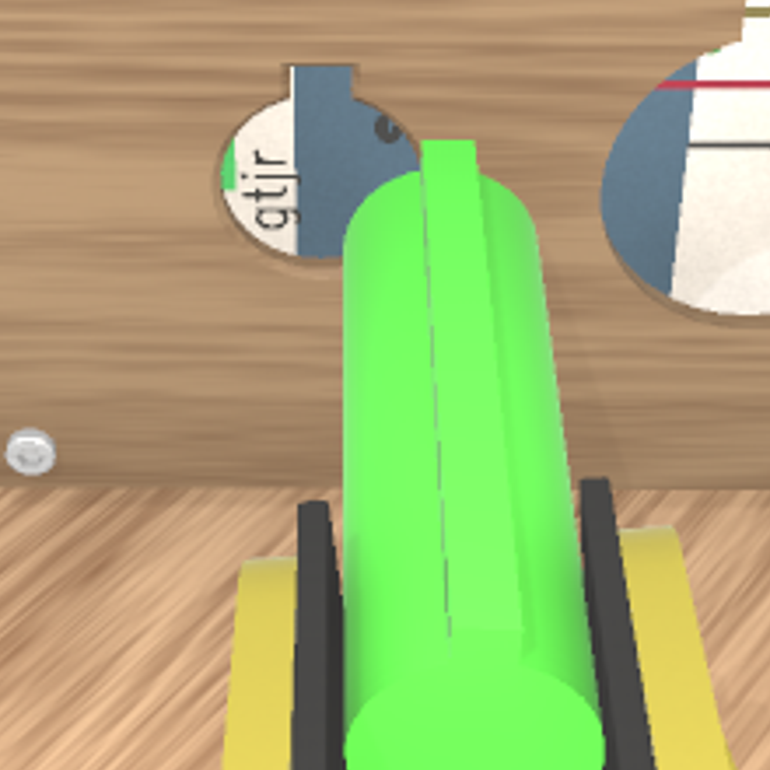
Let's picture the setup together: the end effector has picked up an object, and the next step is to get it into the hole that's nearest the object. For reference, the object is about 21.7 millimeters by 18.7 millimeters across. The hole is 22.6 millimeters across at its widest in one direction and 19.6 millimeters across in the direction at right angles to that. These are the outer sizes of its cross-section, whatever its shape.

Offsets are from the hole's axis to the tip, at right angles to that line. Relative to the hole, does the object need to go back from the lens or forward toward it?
Forward toward the lens, 4 mm.
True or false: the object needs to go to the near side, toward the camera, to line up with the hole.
True
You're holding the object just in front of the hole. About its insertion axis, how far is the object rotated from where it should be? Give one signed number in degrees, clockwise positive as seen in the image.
+2°
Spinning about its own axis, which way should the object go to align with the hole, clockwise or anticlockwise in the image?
It should go anticlockwise.
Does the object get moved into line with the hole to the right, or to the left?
left
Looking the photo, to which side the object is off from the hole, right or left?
Right
